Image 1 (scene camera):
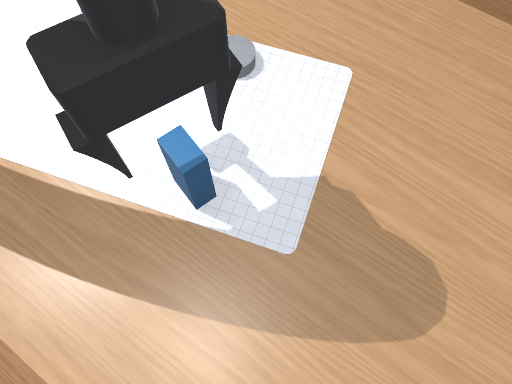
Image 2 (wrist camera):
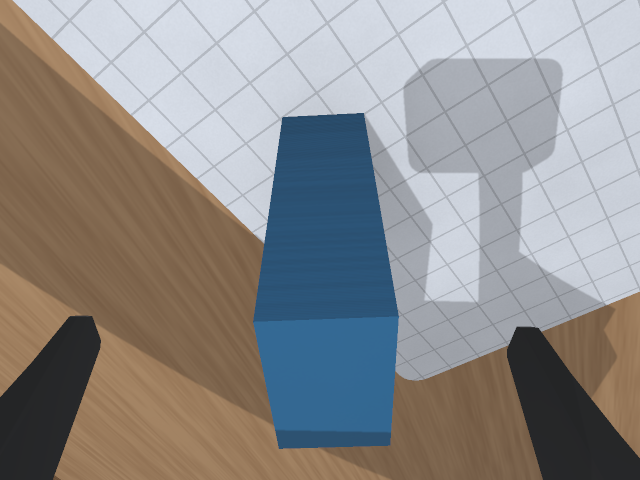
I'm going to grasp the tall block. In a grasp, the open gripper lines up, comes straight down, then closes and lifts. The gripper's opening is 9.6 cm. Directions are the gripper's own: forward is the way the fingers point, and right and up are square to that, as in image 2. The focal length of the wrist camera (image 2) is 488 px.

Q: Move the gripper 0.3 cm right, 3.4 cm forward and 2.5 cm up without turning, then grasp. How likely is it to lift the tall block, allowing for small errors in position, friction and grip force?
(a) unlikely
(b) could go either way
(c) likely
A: b

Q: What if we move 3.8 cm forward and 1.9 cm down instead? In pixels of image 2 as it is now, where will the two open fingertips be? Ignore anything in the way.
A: (154, 276) and (458, 284)
